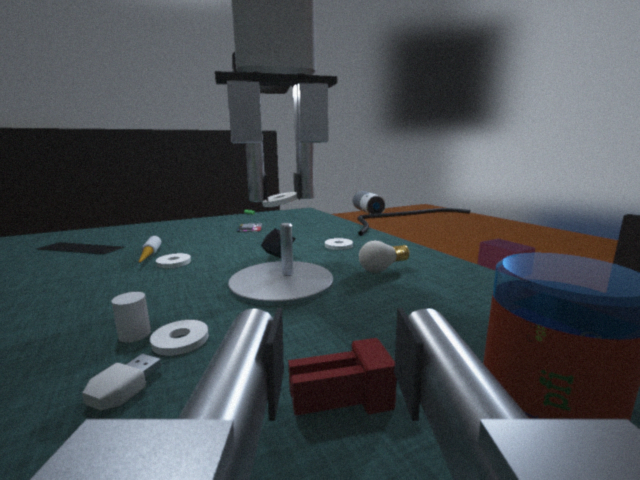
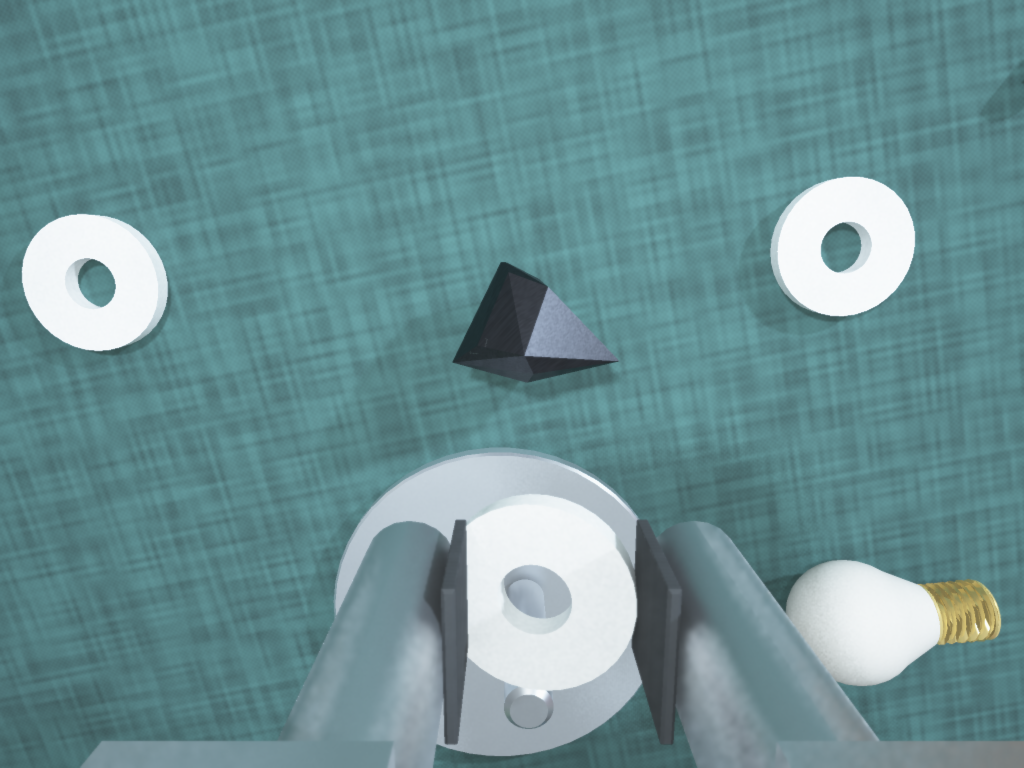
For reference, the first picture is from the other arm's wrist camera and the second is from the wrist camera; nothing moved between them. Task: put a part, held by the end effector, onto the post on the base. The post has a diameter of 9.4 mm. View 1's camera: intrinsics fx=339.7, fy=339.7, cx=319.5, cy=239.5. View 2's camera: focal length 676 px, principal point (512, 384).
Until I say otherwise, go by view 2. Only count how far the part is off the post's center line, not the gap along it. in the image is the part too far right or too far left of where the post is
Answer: too far right
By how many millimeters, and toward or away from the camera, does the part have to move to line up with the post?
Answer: 32 mm away from the camera.
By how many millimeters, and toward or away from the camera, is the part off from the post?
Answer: 32 mm toward the camera.
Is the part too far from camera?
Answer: No
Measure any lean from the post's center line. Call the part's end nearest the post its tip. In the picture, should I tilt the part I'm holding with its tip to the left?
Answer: Yes
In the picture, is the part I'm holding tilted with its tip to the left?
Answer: No
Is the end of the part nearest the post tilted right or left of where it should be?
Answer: right
